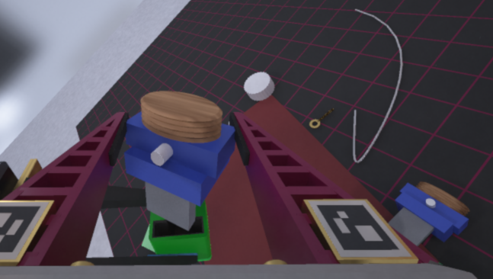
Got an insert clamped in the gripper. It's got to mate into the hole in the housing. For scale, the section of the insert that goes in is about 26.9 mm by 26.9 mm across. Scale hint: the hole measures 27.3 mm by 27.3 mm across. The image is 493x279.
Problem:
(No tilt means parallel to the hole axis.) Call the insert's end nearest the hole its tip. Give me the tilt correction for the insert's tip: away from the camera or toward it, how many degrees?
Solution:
Away from the camera, 10°
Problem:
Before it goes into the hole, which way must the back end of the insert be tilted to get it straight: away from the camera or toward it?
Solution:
The back end must be tilted 10° toward the camera.
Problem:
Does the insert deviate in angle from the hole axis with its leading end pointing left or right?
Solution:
Left
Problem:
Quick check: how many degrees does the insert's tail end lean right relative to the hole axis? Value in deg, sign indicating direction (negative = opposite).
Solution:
+11
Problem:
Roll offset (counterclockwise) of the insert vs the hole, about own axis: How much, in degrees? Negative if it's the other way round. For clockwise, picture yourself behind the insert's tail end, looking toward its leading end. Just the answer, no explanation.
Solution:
-31
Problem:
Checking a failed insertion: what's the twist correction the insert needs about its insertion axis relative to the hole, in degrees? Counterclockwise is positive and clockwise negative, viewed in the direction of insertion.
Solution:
31°
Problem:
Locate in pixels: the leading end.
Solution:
(179, 204)
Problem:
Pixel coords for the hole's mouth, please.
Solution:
(177, 210)
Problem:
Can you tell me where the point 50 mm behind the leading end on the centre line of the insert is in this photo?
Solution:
(179, 130)
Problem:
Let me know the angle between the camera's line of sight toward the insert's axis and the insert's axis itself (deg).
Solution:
43°
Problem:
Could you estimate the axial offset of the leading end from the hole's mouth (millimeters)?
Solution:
6.2 mm
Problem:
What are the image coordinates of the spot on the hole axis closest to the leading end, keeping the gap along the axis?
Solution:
(176, 204)
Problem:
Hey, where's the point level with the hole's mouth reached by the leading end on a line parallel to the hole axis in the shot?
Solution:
(181, 209)
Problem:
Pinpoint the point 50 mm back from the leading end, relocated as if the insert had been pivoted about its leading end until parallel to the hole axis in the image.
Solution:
(164, 146)
